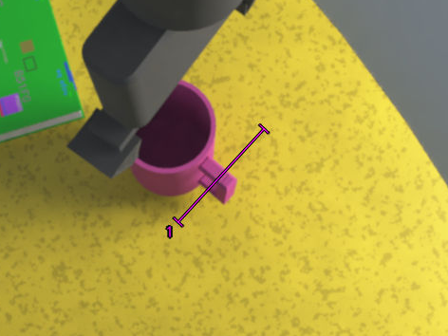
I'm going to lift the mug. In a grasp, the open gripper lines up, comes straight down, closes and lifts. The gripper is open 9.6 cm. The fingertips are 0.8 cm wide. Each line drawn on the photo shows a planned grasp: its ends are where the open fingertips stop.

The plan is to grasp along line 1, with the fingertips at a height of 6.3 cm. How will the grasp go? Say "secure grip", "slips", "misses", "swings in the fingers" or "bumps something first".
secure grip
